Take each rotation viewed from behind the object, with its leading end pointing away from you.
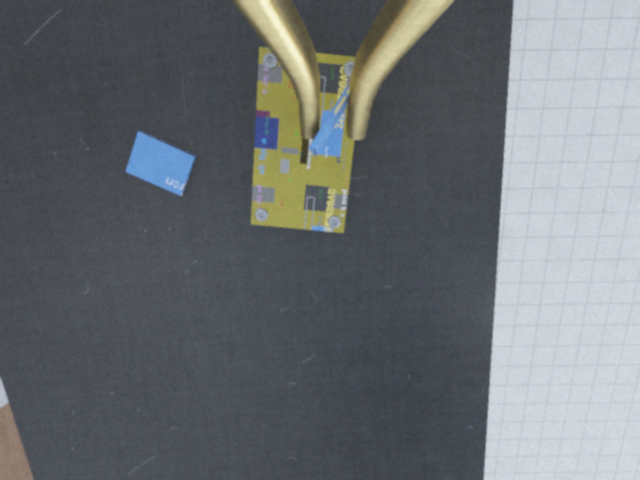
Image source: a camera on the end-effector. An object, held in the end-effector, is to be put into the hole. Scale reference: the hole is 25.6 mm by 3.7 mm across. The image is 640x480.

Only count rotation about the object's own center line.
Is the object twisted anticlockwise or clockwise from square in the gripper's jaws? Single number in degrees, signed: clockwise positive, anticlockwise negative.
32
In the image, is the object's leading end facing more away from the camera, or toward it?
Away
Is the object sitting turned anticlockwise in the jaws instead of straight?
No
